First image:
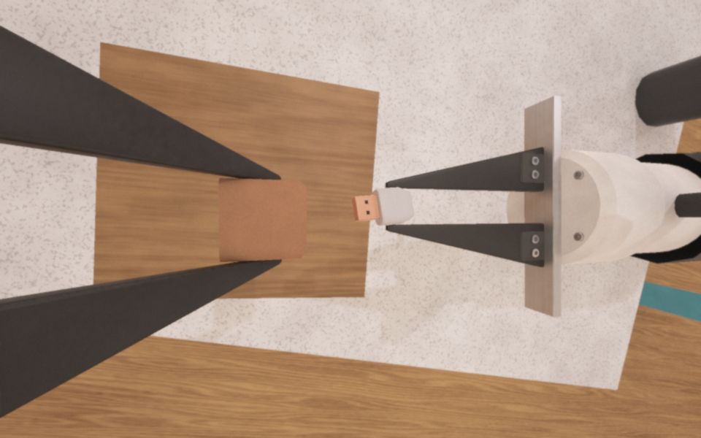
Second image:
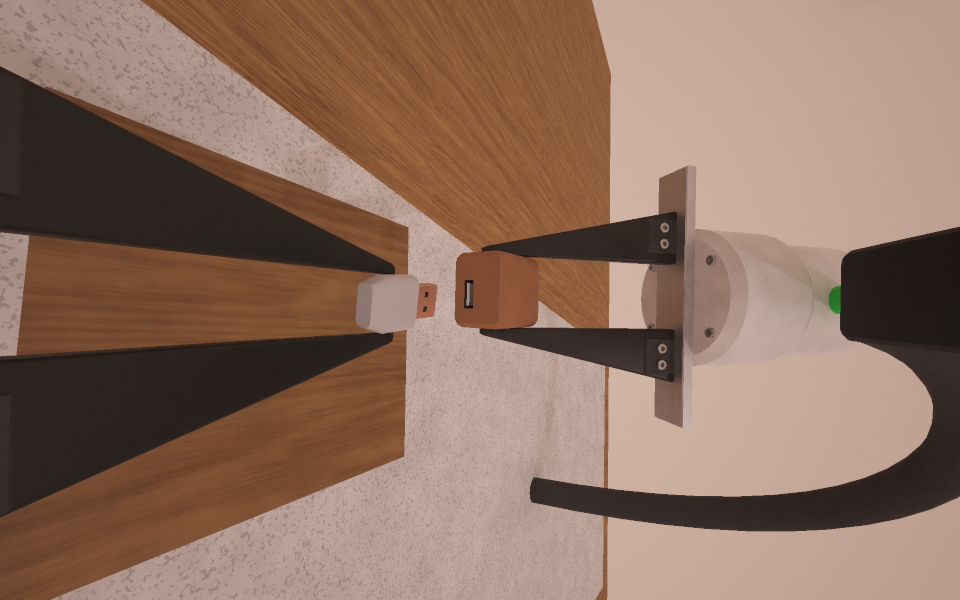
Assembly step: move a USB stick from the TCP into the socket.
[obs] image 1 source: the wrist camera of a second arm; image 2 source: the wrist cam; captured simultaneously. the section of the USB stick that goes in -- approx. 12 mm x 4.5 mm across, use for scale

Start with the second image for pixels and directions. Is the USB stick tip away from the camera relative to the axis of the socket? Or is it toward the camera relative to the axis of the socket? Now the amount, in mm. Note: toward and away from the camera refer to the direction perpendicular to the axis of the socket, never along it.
toward, 1.8 mm
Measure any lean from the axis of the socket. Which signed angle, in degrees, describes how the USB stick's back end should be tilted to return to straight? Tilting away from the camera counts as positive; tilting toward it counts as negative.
-1.5°
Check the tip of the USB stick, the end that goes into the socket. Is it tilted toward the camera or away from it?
Toward the camera
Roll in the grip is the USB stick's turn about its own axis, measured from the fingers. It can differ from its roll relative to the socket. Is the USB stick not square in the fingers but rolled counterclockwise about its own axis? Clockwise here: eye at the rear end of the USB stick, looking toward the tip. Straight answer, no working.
no
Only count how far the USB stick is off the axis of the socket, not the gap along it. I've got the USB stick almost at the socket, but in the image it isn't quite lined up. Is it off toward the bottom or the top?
bottom
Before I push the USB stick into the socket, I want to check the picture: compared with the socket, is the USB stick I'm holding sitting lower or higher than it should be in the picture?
lower
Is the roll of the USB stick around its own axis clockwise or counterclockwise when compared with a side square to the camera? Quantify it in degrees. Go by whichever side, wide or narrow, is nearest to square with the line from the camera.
clockwise, 15.0°
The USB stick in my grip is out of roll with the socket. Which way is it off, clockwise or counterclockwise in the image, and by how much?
Clockwise, by 10.7°.
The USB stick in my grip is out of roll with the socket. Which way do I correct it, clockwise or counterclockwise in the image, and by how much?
Counterclockwise, by 10.7°.
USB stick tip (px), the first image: (354, 209)
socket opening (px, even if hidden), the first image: (300, 215)
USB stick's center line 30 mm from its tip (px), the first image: (407, 204)
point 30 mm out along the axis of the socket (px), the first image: (360, 215)
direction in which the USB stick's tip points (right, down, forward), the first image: [-0.93, 0.09, -0.35]
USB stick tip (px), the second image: (431, 299)
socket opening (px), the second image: (468, 294)
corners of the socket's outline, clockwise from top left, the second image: (464, 280), (473, 279), (473, 308), (463, 308)
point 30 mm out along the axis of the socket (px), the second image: (421, 291)
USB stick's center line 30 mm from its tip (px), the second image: (366, 305)
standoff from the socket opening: 26.4 mm
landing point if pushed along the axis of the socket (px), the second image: (471, 301)
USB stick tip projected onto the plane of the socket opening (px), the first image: (301, 208)
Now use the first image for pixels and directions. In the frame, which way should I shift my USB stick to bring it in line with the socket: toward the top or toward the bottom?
bottom
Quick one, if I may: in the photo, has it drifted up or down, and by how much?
Up, 3.0 mm
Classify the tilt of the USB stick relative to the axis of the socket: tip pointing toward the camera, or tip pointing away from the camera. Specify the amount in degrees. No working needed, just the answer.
toward, 1.8°
